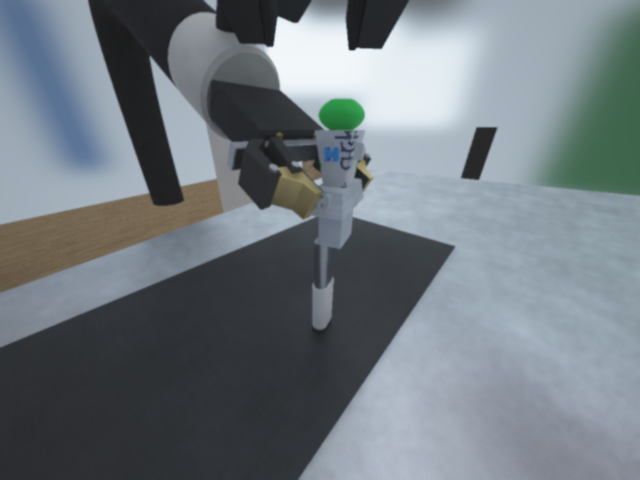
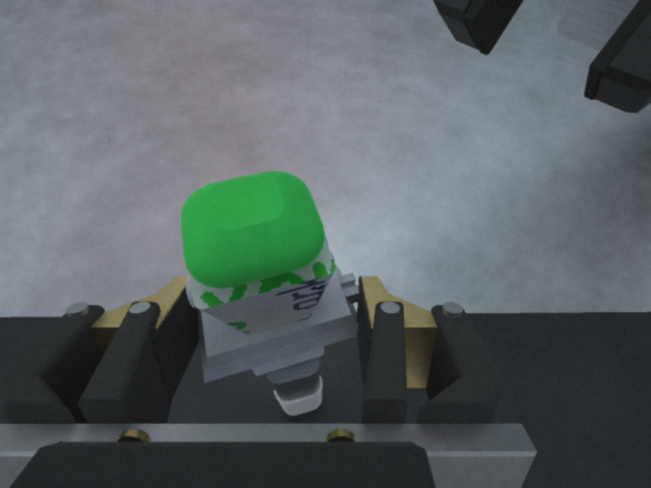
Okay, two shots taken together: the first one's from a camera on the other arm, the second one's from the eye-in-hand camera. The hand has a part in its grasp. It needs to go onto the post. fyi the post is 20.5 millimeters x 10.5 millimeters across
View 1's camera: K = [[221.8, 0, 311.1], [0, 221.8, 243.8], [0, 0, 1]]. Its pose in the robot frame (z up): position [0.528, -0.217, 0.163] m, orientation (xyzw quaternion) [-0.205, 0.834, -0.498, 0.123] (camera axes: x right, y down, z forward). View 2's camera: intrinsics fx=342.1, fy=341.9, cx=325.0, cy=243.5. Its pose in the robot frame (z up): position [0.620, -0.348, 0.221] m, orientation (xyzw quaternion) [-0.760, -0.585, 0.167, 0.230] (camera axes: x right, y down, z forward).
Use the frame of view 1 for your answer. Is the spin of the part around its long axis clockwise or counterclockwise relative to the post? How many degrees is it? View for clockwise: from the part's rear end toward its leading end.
Counterclockwise, 2.4 deg
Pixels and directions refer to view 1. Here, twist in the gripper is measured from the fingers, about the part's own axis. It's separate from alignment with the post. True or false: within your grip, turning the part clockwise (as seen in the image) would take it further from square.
False
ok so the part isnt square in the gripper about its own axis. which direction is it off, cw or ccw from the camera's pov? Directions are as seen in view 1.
ccw
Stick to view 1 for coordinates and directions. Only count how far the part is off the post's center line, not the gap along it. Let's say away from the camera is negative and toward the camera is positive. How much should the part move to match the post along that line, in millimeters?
-1.9 mm
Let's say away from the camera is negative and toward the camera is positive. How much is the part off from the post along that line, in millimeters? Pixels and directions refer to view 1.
+1.9 mm
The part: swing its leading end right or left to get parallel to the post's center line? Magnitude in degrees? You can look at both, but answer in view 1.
0.0 deg
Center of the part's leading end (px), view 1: (335, 238)
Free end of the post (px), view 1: (324, 238)
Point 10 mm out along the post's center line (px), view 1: (324, 226)
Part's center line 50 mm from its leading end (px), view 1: (339, 165)
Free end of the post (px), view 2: (292, 365)
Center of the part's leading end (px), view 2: (285, 344)
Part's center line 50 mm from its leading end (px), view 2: (269, 286)
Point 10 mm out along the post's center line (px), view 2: (291, 358)
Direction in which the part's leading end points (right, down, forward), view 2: [-0.02, 0.54, 0.84]
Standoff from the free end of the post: 1.2 mm
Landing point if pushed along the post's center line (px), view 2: (285, 345)
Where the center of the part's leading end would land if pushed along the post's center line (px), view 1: (335, 240)
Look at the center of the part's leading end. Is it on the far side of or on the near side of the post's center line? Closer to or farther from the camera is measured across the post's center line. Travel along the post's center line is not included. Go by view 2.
Far side
